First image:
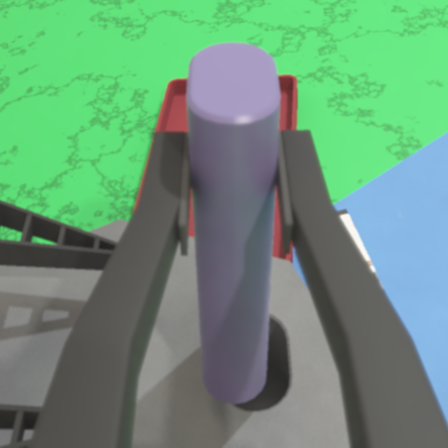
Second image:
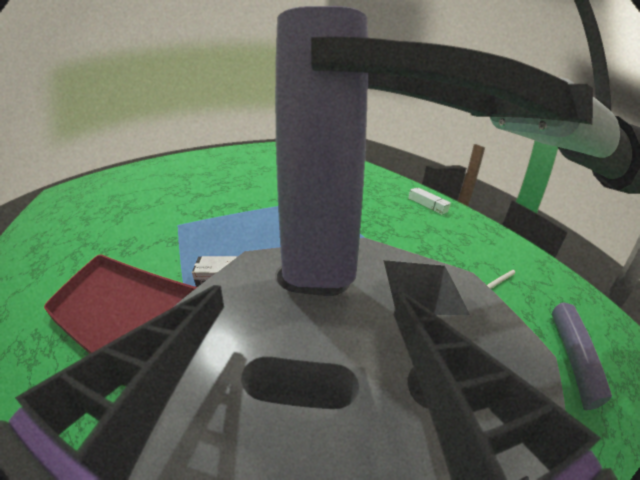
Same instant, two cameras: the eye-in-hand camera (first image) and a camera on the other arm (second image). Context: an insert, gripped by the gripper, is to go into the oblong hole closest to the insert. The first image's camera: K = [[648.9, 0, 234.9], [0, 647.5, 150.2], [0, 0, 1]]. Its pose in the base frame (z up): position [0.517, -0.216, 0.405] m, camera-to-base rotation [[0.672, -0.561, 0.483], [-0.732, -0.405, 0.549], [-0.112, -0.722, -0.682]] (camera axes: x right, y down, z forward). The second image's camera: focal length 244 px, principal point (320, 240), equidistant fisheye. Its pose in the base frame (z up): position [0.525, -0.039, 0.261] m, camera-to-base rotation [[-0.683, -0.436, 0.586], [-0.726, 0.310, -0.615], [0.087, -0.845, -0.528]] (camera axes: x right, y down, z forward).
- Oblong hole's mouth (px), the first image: (254, 358)
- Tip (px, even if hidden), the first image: (233, 358)
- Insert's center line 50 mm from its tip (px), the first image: (233, 271)
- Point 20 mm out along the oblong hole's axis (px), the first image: (249, 332)
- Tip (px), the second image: (319, 275)
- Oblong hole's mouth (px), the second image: (312, 277)
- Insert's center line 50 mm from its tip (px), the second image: (320, 181)
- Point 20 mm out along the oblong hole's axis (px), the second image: (315, 248)
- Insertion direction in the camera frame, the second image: [-0.09, 0.84, 0.53]
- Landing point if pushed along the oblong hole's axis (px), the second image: (318, 286)
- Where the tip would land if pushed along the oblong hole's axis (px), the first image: (236, 368)

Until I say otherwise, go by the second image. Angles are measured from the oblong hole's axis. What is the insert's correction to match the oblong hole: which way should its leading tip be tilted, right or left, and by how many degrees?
Left, 5 degrees

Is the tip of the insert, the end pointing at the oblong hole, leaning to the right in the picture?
Yes

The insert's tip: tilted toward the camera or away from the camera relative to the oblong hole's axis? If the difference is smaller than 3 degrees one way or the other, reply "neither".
Toward

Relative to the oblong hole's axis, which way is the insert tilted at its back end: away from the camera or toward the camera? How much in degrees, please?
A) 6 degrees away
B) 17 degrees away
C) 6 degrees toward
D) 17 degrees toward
A

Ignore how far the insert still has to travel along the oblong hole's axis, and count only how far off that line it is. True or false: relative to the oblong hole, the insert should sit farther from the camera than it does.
True

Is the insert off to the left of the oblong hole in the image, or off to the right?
It's off to the right.

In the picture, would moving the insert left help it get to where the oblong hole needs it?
Yes
